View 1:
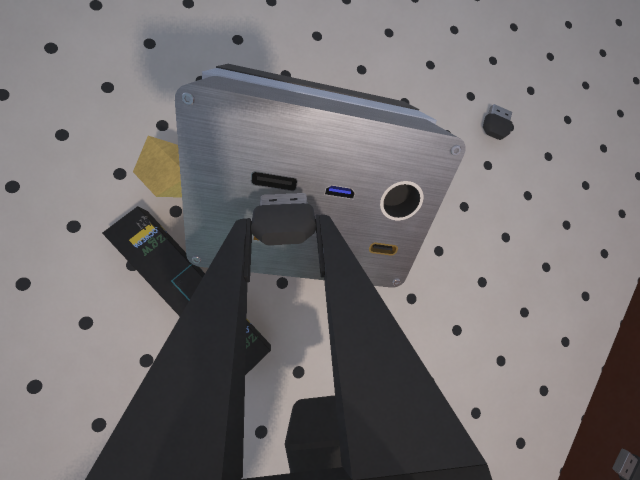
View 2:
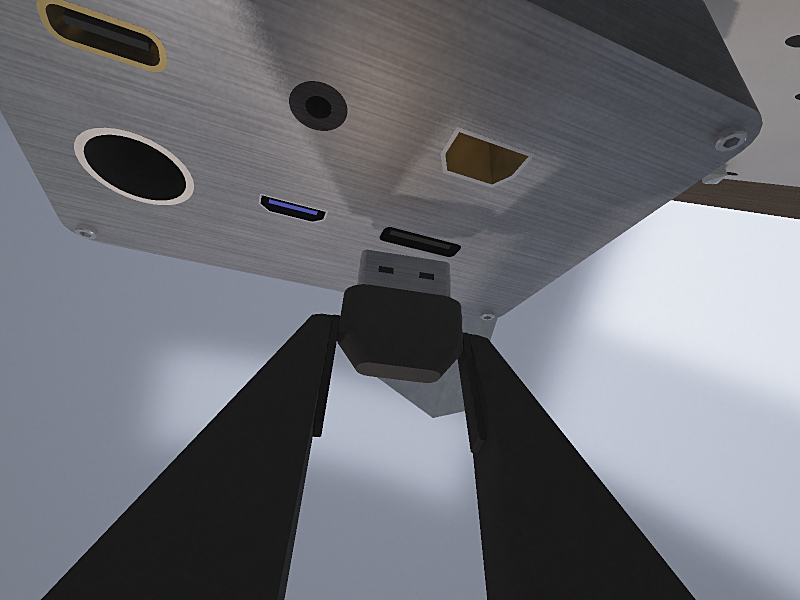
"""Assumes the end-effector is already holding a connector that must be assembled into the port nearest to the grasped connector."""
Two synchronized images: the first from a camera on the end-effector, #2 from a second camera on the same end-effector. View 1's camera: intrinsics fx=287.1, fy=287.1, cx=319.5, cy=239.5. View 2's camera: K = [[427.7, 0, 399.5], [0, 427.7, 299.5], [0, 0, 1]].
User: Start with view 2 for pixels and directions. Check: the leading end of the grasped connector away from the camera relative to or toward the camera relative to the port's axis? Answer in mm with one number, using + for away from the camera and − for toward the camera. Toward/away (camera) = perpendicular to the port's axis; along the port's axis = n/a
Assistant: -6
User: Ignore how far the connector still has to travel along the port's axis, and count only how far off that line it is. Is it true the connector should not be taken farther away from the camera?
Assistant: No
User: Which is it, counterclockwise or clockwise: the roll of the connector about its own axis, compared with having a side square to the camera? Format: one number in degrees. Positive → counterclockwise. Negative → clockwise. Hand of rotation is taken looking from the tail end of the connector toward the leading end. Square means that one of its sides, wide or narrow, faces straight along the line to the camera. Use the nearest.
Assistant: -8.4
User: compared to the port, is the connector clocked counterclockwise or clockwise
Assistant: counterclockwise
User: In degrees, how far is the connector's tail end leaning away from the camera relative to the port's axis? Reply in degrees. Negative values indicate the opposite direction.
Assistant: -7.1
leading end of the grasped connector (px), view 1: (283, 199)
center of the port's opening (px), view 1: (274, 181)
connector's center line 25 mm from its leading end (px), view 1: (283, 233)
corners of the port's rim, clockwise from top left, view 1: (252, 171), (297, 178), (295, 190), (251, 184)
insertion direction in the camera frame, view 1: [-0.06, -0.56, 0.83]
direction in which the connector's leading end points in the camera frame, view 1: [-0.09, -0.65, 0.76]
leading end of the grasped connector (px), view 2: (405, 263)
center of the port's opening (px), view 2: (420, 242)
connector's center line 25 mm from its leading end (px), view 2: (399, 359)
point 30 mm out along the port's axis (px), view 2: (418, 353)
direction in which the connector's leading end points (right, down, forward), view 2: [0.05, -0.83, 0.56]
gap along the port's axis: 10 mm
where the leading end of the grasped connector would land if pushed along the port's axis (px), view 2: (406, 229)
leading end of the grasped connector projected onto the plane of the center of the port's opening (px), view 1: (284, 190)
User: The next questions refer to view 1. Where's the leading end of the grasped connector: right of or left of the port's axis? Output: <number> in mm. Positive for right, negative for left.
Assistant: 6
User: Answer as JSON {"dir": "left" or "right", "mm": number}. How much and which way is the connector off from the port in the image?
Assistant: {"dir": "right", "mm": 6}
